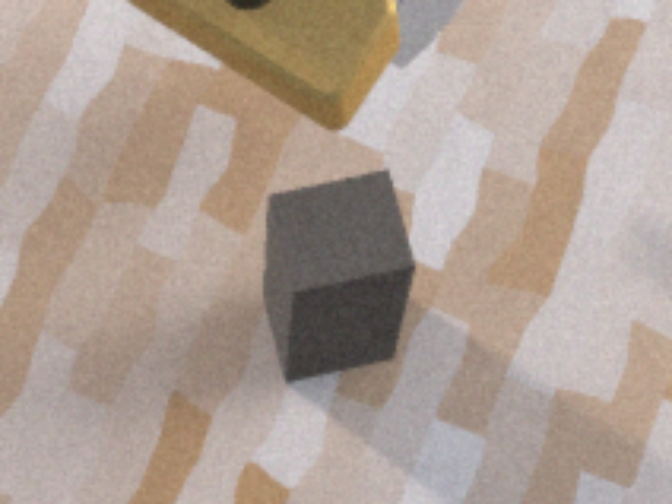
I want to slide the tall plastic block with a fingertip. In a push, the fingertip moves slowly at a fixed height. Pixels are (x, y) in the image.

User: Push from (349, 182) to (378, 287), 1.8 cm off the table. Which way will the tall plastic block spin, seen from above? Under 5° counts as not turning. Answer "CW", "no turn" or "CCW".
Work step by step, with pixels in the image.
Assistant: In the image, it goes mostly down.
The center of mass is at (334, 281). Projected to the push's height, it's at (331, 300).
The push's line passes right of the center of mass.
Pushing down, right of the center of mass, turns it clockwise.
Answer: CW
